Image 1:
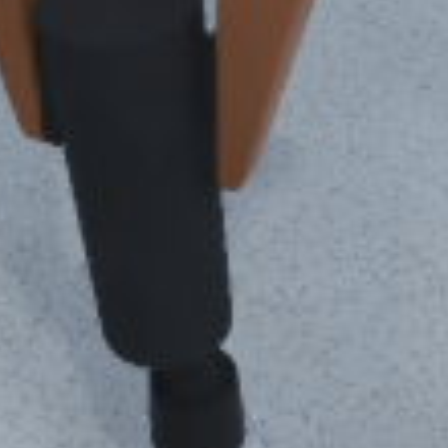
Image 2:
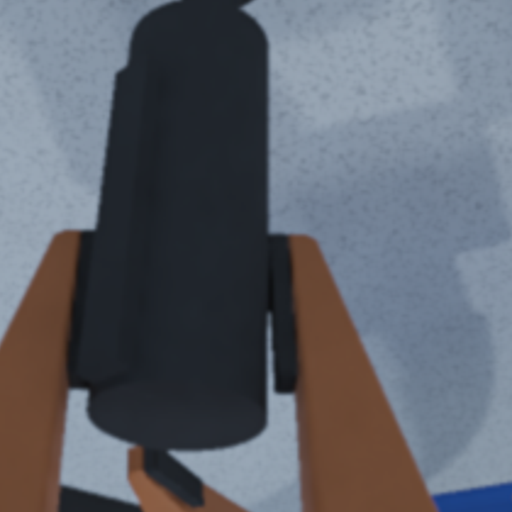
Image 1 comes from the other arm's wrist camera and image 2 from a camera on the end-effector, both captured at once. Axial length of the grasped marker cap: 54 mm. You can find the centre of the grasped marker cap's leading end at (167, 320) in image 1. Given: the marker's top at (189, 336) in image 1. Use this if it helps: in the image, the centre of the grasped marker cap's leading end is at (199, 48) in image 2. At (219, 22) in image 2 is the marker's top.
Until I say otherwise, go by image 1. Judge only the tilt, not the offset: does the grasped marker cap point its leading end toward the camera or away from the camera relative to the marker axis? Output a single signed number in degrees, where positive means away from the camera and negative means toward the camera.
-1
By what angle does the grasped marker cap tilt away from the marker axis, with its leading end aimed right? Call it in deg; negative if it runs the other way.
2
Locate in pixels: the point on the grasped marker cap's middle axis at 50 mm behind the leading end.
(122, 29)
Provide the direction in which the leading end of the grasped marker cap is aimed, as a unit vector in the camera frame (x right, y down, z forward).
[0.08, 0.70, 0.71]
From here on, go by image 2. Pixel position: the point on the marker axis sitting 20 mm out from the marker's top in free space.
(220, 134)
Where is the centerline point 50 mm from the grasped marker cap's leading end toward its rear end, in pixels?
(178, 382)
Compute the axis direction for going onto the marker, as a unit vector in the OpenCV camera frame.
[0.02, -0.82, 0.57]
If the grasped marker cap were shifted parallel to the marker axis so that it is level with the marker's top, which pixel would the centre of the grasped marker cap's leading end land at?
(199, 29)
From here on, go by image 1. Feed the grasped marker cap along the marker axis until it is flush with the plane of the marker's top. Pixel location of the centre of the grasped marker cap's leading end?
(169, 337)
